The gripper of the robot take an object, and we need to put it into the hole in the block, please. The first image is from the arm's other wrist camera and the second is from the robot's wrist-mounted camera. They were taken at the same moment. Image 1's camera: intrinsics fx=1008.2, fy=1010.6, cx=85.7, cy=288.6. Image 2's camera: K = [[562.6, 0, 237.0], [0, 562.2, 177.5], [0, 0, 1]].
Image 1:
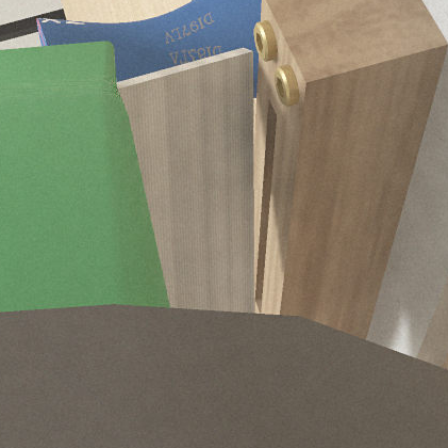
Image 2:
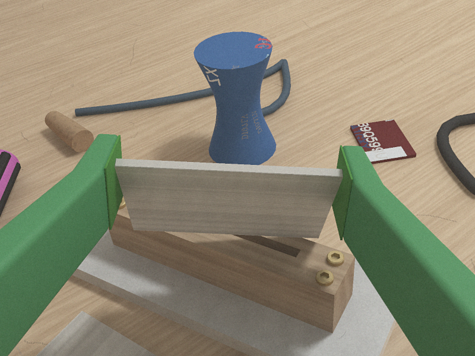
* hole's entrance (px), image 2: [216, 224]
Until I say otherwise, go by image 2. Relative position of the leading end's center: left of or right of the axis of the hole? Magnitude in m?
right, 0.0032 m
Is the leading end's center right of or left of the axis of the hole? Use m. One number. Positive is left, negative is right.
-0.0032
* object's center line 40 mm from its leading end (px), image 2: [228, 176]
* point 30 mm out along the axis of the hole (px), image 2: [207, 163]
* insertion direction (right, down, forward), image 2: [0.08, 0.76, 0.64]
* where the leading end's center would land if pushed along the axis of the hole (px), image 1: [275, 220]
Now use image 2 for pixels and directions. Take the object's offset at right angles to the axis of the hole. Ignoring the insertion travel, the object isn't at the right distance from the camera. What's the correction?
Move it farther from the camera.
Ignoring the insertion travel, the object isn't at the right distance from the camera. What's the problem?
It's too close to the camera.
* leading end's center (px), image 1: [250, 227]
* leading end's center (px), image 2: [226, 230]
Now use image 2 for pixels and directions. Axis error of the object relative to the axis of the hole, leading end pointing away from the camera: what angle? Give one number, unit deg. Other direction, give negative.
21
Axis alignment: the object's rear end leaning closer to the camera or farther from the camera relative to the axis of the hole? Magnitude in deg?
closer, 21°
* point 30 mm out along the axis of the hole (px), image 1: [115, 262]
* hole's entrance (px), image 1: [264, 222]
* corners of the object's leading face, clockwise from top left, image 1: [244, 48], [254, 51], [255, 378], [247, 372]
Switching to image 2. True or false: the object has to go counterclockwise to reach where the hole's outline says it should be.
False.
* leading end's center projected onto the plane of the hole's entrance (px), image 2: [227, 240]
